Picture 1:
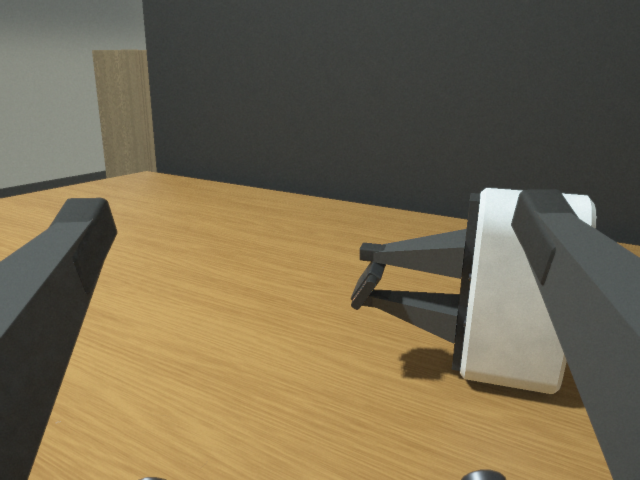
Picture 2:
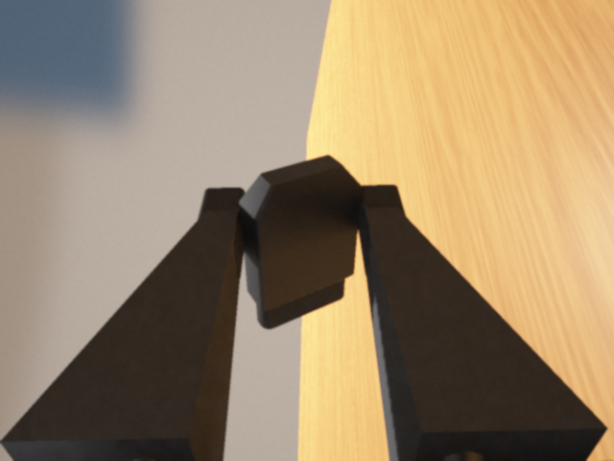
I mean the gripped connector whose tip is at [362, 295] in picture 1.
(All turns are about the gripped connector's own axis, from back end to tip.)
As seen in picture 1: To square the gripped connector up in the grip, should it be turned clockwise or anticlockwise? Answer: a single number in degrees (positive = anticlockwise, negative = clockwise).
30
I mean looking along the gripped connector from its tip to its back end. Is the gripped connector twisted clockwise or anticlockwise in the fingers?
clockwise
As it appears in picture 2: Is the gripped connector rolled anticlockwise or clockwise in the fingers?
anticlockwise
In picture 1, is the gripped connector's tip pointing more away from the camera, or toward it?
toward
